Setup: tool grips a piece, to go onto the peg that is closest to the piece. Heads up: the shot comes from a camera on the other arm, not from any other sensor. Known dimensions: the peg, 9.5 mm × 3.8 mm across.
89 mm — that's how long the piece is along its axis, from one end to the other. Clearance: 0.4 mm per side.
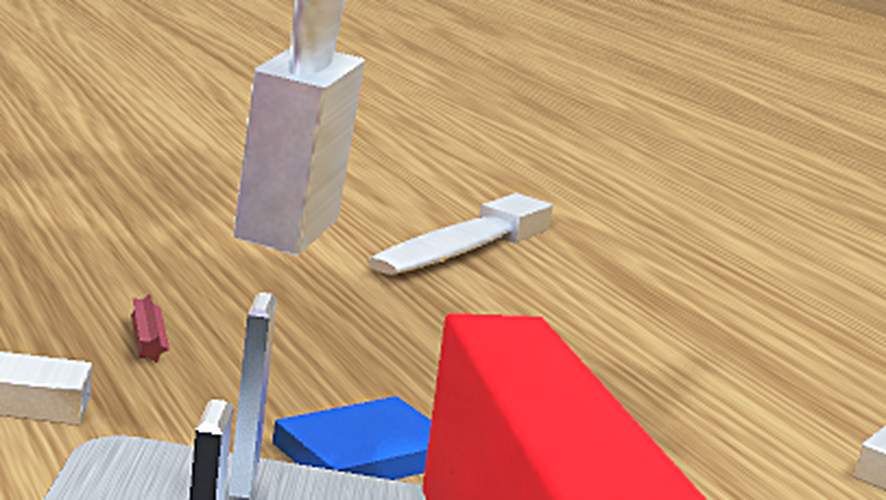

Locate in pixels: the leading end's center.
(286, 228)
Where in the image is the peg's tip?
(215, 411)
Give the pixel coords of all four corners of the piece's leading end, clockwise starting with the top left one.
(230, 237), (275, 201), (339, 219), (298, 257)
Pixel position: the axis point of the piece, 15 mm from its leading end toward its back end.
(302, 120)
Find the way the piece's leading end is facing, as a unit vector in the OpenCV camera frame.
[-0.11, 0.89, 0.45]
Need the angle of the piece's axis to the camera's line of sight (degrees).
66.7
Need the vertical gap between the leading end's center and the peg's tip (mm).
30.6
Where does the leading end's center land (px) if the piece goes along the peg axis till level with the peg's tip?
(263, 433)
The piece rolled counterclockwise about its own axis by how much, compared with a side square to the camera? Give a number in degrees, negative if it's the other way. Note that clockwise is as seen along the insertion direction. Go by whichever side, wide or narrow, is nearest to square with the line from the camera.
-18.5
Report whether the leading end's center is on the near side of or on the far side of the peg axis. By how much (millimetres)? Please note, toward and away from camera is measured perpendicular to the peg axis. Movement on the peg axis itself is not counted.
5.1 mm to the near side
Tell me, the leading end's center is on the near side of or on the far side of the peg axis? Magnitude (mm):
5.1 mm to the near side
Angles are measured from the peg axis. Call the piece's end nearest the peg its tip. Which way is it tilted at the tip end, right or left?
left
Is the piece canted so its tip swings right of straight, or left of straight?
Left
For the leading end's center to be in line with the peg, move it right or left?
left
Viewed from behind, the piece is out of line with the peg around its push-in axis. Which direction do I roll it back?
Counterclockwise
